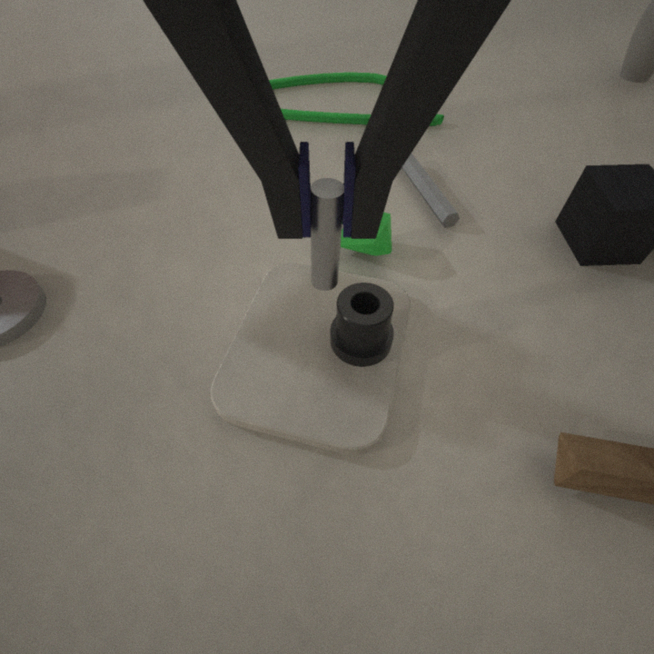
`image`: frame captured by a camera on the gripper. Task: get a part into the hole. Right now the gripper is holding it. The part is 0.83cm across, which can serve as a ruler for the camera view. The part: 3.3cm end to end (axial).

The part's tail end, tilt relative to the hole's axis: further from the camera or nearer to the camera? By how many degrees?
0 deg

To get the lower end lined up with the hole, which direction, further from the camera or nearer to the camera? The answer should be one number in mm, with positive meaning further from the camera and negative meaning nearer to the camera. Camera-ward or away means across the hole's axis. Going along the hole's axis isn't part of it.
-0.1

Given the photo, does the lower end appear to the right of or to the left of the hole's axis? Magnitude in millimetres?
Left, 13.3 mm

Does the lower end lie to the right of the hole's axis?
No

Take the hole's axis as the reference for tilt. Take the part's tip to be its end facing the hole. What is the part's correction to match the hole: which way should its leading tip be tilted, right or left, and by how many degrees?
Right, 2 degrees

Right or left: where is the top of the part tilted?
right

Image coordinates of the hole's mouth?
x=365, y=302

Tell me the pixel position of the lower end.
x=324, y=280

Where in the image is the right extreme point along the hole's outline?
x=379, y=303

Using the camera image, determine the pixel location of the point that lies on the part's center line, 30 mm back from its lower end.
x=327, y=198

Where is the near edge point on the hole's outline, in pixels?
x=365, y=314

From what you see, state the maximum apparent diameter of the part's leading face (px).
27 px

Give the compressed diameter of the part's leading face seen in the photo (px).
20 px

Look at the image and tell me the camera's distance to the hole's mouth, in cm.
13.5 cm

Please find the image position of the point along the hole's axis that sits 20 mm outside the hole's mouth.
x=370, y=258

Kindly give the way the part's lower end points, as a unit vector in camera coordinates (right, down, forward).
[-0.03, 0.59, 0.80]

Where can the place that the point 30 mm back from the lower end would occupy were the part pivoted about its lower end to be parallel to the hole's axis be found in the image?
x=323, y=198

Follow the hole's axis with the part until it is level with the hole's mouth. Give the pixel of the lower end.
x=324, y=300

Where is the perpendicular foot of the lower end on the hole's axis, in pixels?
x=367, y=283

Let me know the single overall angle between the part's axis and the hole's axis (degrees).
2 deg
